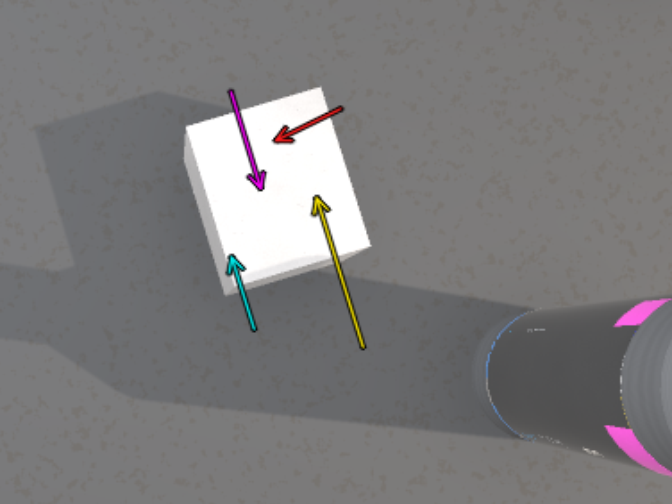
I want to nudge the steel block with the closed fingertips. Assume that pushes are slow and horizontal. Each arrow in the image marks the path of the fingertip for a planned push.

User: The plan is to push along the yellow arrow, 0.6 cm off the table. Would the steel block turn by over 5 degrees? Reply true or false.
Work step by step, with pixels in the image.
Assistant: The push goes from [363, 347] to [316, 198].
In the image, it goes mostly up.
The center of mass is at [269, 199]. Projected to the push's height, it's at [263, 207].
The push's line passes right of the center of mass.
Pushing up, right of the center of mass, turns it counterclockwise.
Answer: true
